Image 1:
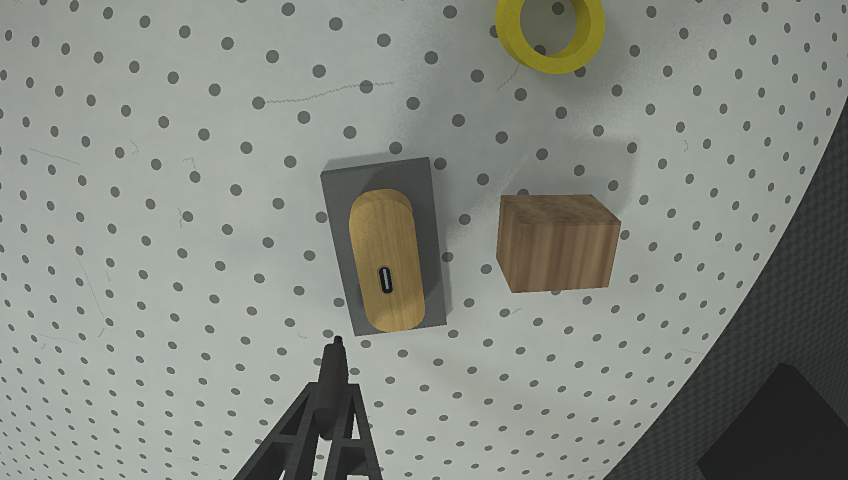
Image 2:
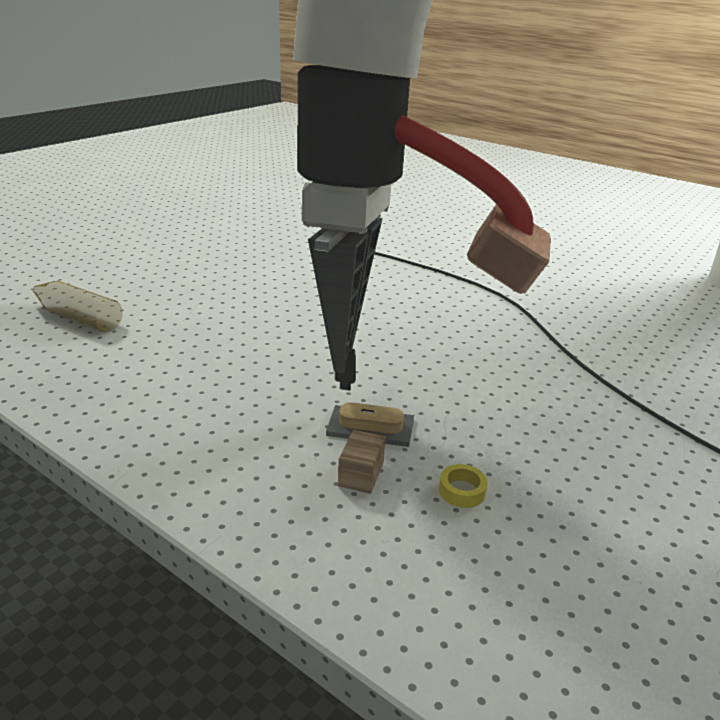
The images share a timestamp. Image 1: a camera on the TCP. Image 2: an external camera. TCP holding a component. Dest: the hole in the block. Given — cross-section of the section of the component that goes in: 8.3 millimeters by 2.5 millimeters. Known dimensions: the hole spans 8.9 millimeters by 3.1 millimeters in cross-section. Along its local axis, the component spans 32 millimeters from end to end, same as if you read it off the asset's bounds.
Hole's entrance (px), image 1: [385, 280]
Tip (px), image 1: [339, 345]
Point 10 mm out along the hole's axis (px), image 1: [386, 299]
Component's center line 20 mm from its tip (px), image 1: [332, 392]
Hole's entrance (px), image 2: [367, 410]
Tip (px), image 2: [345, 389]
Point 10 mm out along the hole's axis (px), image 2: [368, 398]
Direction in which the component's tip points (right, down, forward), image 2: [-0.02, 0.88, 0.48]
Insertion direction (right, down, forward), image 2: [-0.04, 0.85, 0.52]
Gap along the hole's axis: 3.3 mm
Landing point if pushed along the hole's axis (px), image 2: [345, 393]
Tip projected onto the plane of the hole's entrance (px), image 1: [340, 338]

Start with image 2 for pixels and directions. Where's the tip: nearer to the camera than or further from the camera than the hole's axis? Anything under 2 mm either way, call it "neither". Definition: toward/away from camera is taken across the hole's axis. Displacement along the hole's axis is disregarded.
Further

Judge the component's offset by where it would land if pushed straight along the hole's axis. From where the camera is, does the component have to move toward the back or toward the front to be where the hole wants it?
front

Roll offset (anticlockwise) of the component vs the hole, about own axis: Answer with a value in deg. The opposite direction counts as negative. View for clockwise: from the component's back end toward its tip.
-6

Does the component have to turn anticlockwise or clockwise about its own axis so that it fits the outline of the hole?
Anticlockwise

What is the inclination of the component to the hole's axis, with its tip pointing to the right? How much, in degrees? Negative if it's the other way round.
1

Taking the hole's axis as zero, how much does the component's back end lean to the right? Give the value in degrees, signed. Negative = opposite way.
-1

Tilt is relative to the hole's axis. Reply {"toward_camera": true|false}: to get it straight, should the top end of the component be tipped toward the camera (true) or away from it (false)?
{"toward_camera": true}

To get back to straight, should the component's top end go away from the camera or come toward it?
Toward
